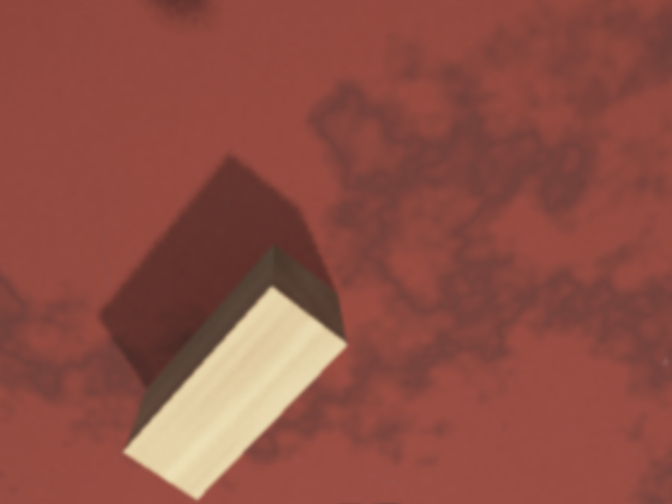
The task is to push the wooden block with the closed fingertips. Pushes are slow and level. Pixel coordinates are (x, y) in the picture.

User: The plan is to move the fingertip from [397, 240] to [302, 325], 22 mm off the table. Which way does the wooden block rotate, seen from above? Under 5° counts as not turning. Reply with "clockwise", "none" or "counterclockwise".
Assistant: none
